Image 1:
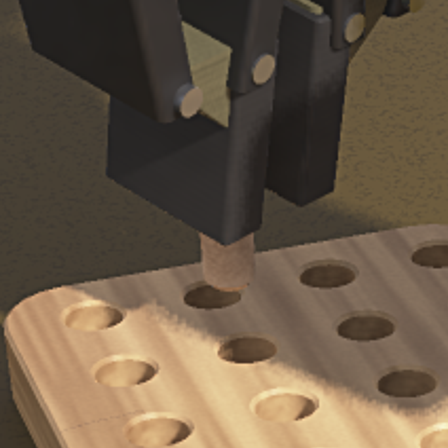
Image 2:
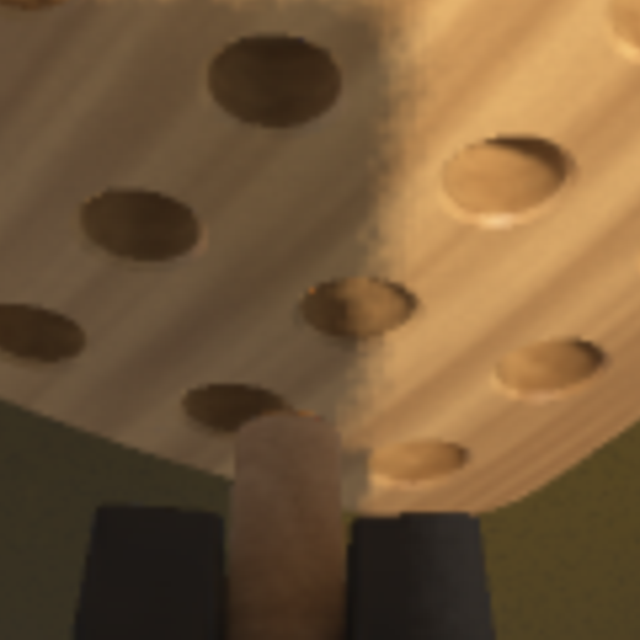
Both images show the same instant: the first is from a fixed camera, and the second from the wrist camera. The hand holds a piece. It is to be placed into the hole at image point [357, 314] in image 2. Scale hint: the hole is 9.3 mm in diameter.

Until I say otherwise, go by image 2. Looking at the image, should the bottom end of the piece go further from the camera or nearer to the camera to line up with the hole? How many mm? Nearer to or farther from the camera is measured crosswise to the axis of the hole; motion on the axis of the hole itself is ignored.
Nearer, 7.6 mm
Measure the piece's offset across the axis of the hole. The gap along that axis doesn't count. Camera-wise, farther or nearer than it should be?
Farther
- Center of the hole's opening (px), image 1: [247, 347]
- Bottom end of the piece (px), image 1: [230, 282]
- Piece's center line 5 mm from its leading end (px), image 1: [228, 254]
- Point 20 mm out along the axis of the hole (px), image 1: [238, 233]
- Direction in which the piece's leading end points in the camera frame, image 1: [-0.02, 0.83, 0.55]
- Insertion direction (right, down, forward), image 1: [-0.02, 0.83, 0.55]
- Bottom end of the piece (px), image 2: [289, 426]
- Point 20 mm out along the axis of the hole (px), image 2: [362, 517]
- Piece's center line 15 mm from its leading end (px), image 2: [285, 579]
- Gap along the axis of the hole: 6.9 mm
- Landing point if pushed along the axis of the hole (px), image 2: [290, 362]
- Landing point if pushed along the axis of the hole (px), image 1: [233, 321]
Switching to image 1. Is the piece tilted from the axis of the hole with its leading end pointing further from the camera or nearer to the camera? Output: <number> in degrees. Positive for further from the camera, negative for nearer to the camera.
0
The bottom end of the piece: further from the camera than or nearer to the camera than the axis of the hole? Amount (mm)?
Further, 9.2 mm
